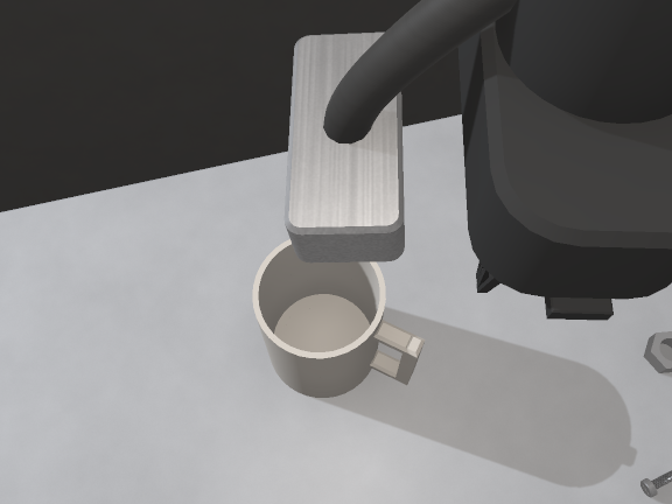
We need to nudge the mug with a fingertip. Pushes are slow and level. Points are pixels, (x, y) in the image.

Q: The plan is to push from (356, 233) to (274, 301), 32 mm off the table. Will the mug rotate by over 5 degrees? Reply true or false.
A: true
